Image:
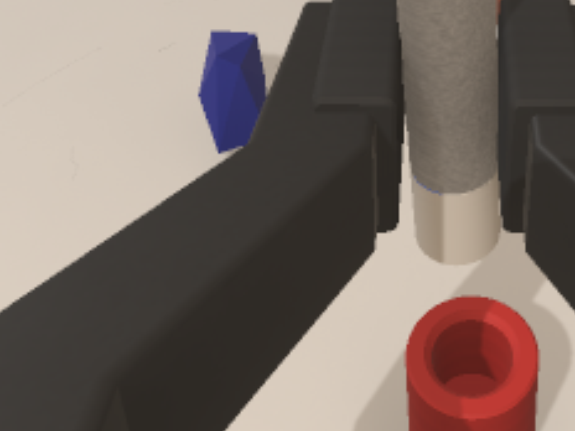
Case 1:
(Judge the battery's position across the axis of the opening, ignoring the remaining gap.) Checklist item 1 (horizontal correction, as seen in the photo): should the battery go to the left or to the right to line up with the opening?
Right
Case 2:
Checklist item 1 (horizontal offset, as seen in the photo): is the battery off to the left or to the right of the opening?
Left
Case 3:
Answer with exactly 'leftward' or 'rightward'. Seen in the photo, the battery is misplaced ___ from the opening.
leftward
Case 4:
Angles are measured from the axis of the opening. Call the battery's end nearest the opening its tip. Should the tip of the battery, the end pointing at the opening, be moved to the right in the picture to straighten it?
No
